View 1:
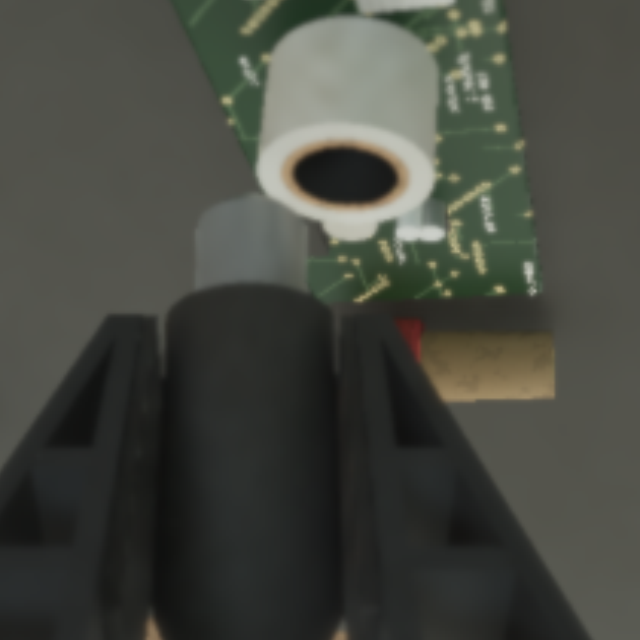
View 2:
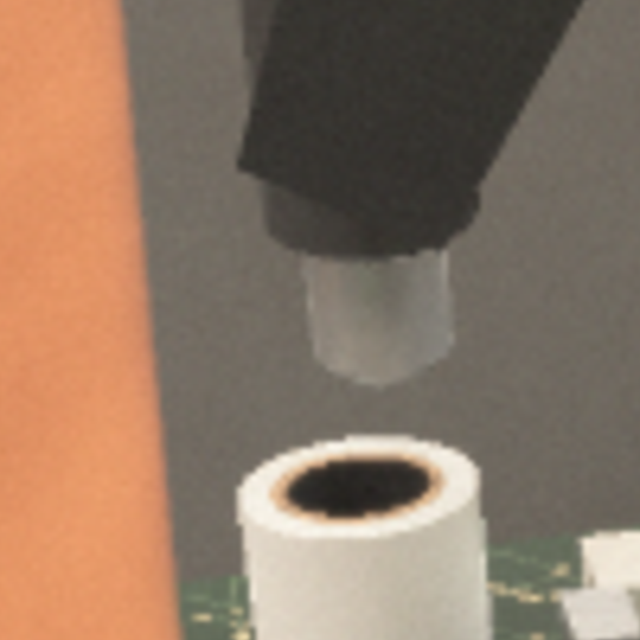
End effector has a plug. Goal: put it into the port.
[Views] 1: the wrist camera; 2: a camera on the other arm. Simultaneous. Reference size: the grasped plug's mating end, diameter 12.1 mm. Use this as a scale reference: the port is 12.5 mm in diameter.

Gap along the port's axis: 7.0 mm
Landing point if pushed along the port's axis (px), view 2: (392, 438)
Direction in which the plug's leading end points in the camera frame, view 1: [0.00, -0.87, 0.49]
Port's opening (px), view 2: (358, 487)
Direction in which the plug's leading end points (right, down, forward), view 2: [0.04, 0.78, 0.63]
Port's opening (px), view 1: (345, 176)
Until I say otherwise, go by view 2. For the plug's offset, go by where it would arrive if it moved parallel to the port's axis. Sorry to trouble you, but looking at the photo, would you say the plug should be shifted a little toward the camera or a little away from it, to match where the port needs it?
toward
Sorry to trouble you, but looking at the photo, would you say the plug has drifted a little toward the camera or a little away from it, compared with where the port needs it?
away
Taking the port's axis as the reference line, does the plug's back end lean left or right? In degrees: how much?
0°
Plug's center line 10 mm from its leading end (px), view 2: (375, 255)
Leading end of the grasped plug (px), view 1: (251, 215)
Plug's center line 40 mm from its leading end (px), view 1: (248, 563)
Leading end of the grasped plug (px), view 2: (384, 362)
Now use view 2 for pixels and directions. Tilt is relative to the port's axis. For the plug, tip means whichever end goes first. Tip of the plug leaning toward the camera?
No
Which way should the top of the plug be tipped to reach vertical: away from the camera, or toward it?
away
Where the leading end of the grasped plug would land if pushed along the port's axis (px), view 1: (257, 163)
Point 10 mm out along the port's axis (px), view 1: (339, 251)
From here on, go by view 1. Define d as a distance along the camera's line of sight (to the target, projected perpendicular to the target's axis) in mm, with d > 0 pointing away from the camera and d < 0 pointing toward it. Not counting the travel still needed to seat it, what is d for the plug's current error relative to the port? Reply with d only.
-1.1
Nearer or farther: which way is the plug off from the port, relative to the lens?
Nearer
